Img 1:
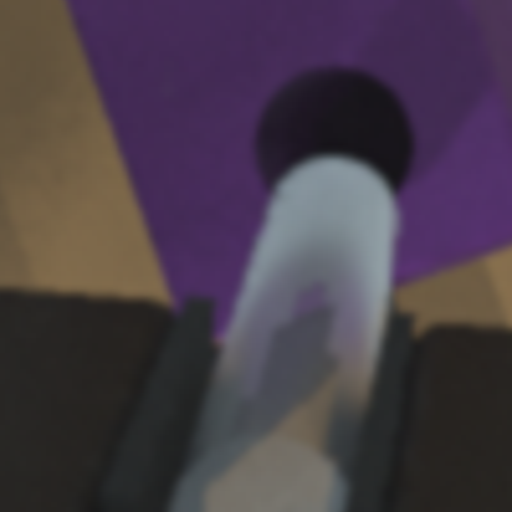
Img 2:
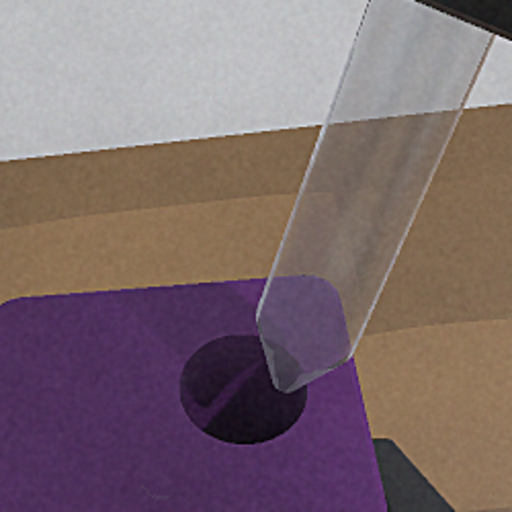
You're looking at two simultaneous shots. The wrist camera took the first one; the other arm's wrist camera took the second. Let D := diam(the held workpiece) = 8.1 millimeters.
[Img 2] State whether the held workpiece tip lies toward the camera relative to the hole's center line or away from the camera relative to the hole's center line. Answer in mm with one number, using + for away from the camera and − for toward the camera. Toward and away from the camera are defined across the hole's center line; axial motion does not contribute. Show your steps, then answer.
Tip at [284, 382], hole at [242, 387]
Gap along the axis ≈ 1.3 mm
Pushed straight in, it lands at [284, 391]
Its miss has a component of 3.0 px toward the camera
Scale that way ≈ 10.4 px/mm
Offset = 3.0 / 10.4 = 0.3 mm
Final answer: -0.3
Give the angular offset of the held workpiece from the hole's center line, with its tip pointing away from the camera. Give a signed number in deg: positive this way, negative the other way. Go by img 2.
-2
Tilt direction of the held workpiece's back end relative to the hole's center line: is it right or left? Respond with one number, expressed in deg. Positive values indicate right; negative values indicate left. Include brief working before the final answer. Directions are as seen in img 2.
Tip at [284, 382]
30 mm back along its center line: [391, 114]
If it were straight, that would be at [289, 115]
The difference has a component of 103.5 px right
At about 15.16 px/mm, that's 103.5 / 15.16 = 6.8 mm
Its back end leans asin(6.8 / 30) = 13° that way, so its tip points left
Final answer: 13
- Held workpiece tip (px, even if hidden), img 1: [338, 196]
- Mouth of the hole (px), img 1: [334, 145]
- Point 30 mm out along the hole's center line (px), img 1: [262, 136]
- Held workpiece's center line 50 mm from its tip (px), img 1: [287, 417]
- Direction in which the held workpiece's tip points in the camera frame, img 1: [-0.03, -0.19, 0.98]
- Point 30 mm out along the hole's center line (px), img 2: [238, 126]
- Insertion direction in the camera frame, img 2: [0.07, 0.78, 0.62]
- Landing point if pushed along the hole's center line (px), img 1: [340, 196]
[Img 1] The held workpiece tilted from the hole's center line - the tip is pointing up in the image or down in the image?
Up
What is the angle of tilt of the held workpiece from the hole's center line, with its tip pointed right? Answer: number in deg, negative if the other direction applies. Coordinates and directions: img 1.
-5
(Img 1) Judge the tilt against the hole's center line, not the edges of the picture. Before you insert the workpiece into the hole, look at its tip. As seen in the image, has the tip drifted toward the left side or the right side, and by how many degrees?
The left side, 5 degrees
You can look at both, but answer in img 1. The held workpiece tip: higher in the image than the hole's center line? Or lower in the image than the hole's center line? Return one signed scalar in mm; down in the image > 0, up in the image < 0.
3.4
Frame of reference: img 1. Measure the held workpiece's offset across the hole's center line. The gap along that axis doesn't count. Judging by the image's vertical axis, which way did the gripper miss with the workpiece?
Down
